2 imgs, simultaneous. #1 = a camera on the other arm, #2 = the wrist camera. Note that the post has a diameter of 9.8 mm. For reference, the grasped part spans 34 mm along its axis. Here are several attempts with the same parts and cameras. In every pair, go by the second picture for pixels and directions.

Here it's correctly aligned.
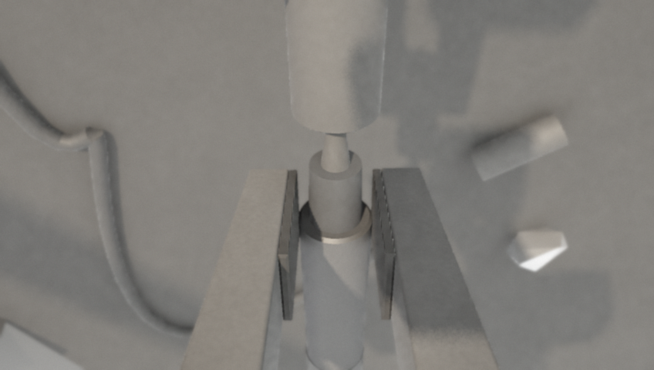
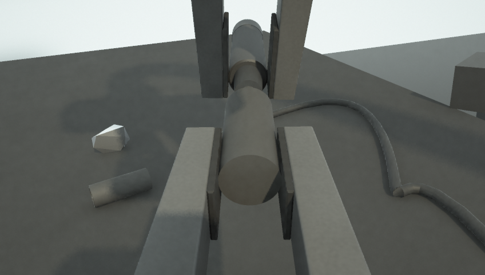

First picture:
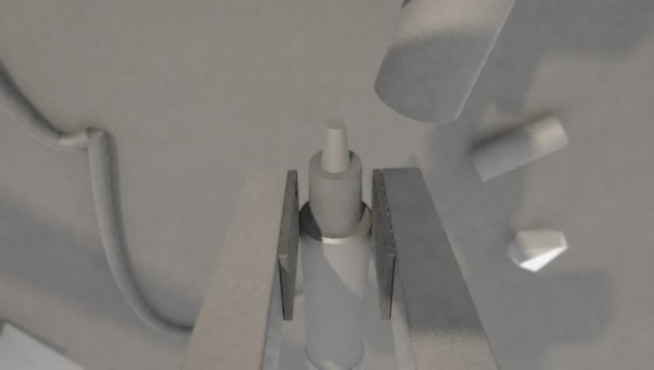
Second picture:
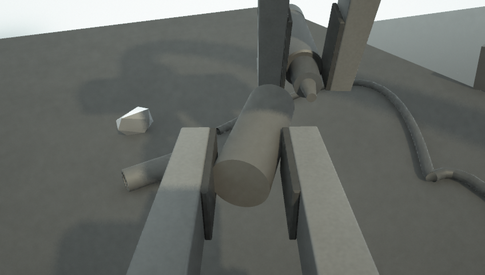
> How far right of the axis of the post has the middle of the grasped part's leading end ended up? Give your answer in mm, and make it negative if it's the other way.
-11.7
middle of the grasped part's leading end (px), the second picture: [271, 105]

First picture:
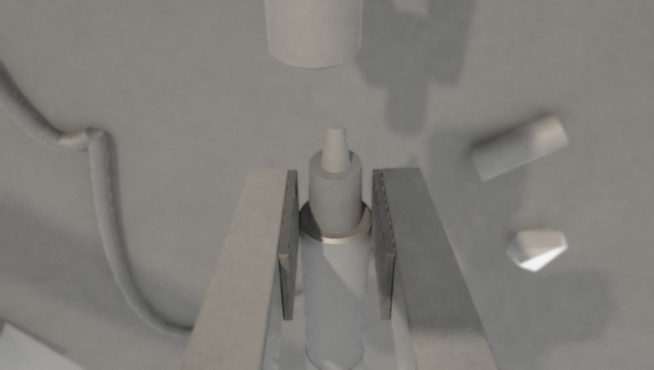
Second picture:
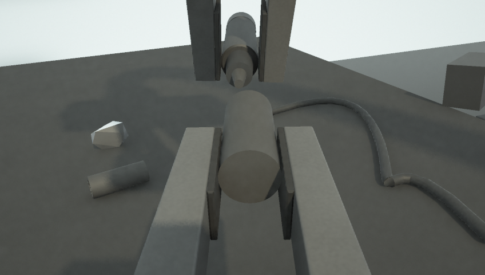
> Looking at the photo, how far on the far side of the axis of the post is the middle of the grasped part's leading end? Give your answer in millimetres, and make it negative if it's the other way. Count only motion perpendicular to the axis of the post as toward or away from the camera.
+4.0
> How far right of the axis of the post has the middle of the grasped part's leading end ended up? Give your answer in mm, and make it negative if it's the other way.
+3.0
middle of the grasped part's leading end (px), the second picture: [248, 111]

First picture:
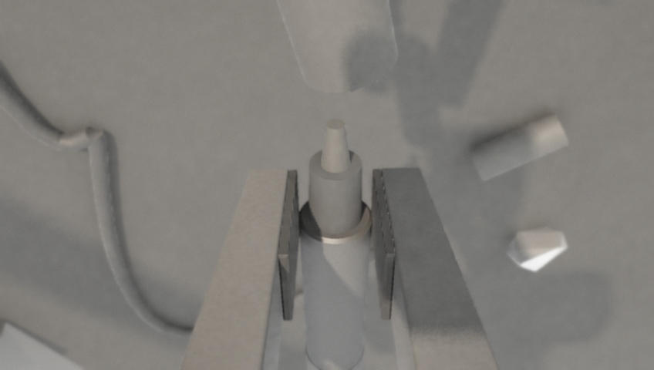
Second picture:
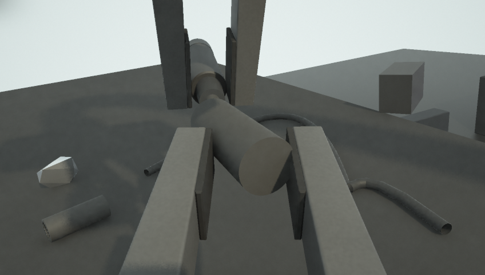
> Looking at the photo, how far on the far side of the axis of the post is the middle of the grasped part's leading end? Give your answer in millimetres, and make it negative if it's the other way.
-1.8
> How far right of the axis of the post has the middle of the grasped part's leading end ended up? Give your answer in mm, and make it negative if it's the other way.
-1.6
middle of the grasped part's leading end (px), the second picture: [212, 120]

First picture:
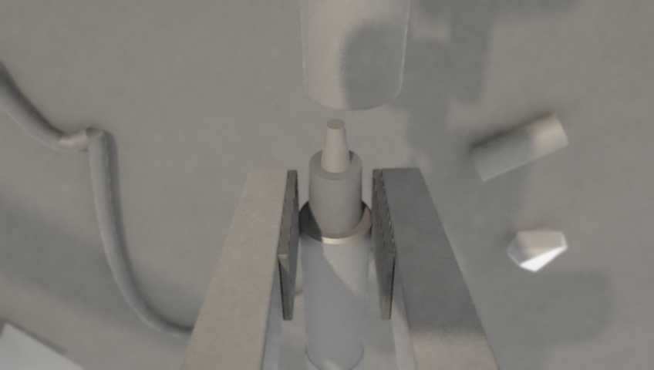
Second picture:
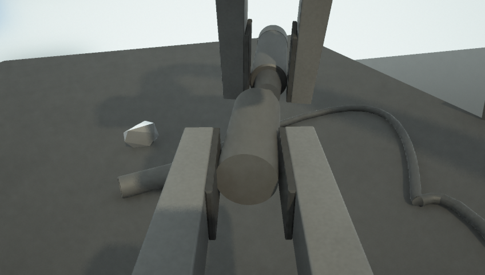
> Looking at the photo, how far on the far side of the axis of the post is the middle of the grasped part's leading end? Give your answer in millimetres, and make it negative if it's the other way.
-3.2
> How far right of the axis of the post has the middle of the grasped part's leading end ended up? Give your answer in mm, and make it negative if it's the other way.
-2.5
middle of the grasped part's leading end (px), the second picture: [257, 108]
